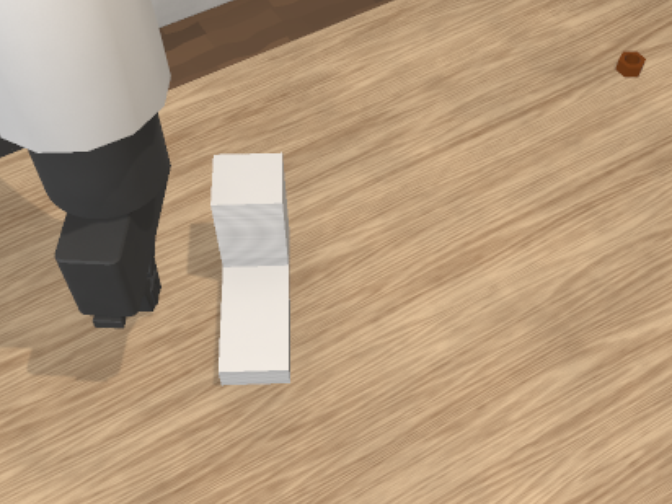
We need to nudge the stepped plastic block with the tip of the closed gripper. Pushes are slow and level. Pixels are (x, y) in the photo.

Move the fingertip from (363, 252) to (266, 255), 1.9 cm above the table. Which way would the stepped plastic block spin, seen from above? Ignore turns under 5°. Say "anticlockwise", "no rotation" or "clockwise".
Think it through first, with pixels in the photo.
In the photo, it goes mostly left.
The center of mass is at (253, 249). Projected to the push's height, it's at (254, 255).
The push's line passes through the center of mass.
Pushing left, through the center of mass, slides it with almost no turn.
Answer: no rotation
